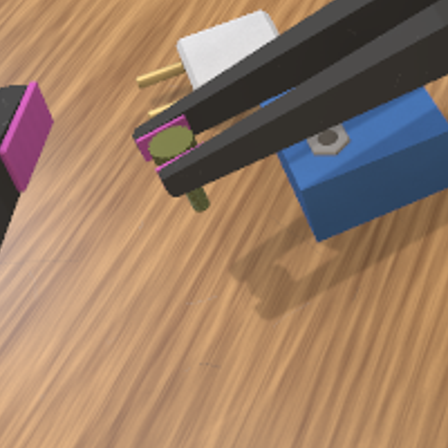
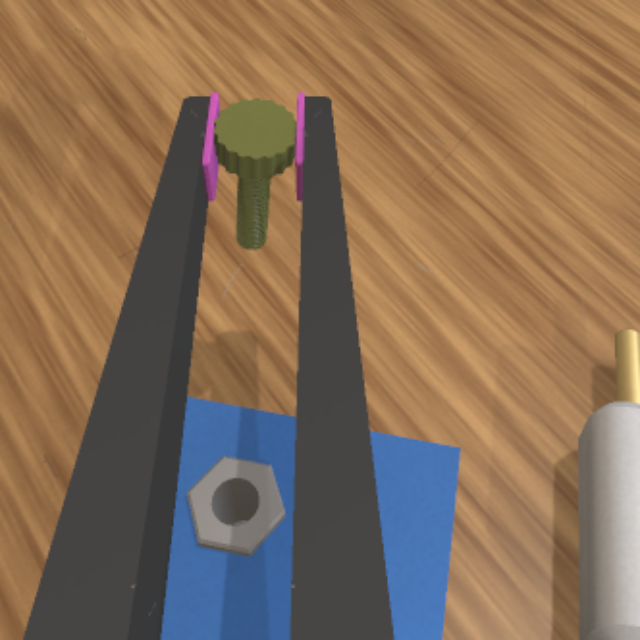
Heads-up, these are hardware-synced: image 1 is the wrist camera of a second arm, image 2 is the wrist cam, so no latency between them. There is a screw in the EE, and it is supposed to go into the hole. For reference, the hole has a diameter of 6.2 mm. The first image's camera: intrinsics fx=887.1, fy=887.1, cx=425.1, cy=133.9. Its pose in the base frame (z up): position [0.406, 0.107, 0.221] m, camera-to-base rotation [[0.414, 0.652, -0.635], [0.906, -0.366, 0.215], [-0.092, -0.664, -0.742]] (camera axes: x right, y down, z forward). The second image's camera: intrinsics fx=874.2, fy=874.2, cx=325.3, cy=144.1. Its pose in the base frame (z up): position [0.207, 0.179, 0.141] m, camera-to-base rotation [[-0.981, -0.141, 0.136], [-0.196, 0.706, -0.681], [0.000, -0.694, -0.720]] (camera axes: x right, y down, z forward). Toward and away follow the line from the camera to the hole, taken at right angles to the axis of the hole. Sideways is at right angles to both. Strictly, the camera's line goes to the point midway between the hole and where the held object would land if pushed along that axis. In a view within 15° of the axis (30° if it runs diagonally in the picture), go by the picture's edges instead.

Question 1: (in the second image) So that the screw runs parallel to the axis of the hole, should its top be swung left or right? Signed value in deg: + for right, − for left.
-5.0
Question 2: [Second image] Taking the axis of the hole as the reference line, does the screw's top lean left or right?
right
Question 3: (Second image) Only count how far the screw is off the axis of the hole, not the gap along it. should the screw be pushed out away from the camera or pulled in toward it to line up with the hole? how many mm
pulled in toward the camera, 40.8 mm
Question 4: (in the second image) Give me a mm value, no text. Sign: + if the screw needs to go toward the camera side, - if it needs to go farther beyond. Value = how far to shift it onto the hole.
40.8
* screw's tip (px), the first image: (201, 206)
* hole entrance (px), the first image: (327, 137)
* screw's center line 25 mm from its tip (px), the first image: (171, 142)
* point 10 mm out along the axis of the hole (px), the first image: (321, 114)
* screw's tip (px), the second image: (251, 238)
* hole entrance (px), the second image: (235, 501)
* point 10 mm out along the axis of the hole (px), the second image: (229, 468)
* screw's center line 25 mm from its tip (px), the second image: (256, 129)
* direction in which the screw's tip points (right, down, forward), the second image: [-0.09, 0.69, 0.72]
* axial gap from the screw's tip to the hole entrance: 1.9 mm
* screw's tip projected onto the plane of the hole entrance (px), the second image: (252, 245)
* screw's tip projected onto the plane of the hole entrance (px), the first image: (203, 210)
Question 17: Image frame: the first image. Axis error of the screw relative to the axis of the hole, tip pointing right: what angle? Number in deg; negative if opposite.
1.2
